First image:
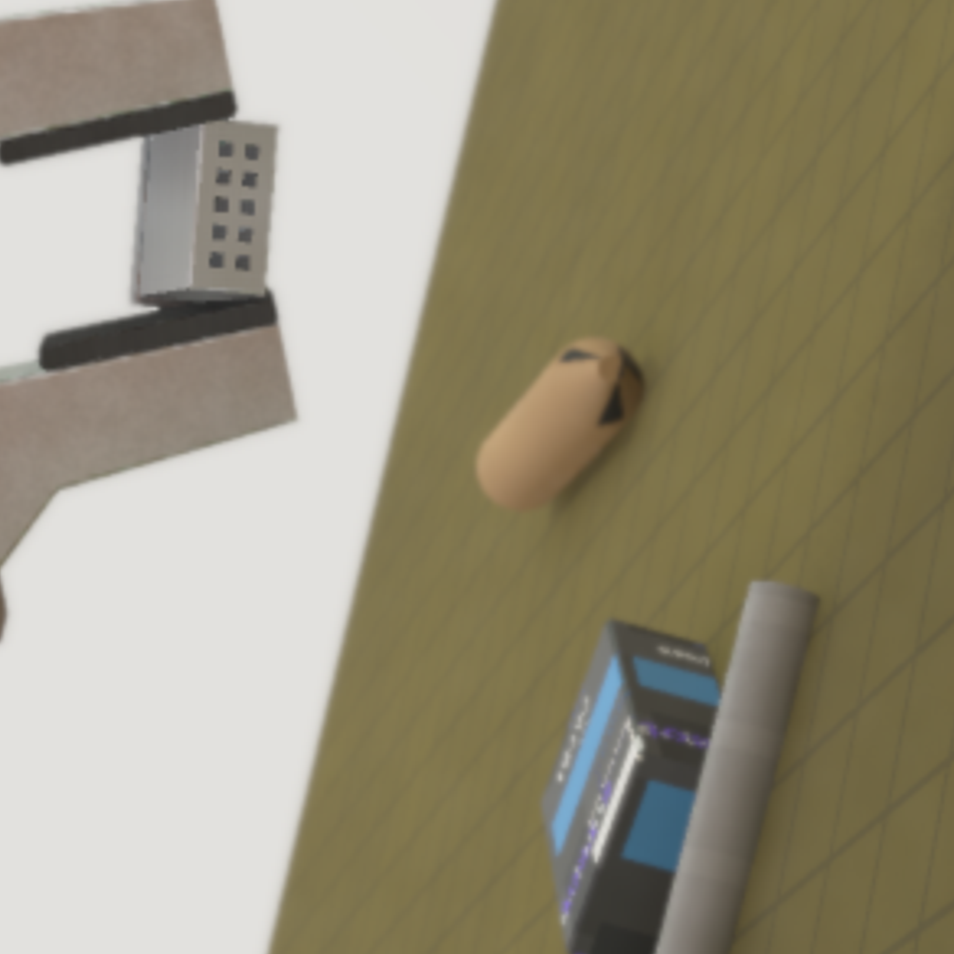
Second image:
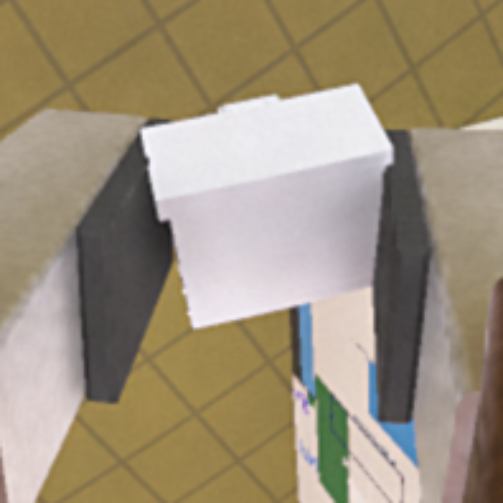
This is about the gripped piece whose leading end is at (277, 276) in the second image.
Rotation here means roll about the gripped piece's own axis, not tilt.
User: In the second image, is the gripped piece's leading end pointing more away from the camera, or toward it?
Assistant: Away
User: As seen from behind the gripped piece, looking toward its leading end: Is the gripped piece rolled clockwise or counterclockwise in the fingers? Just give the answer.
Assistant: Counterclockwise
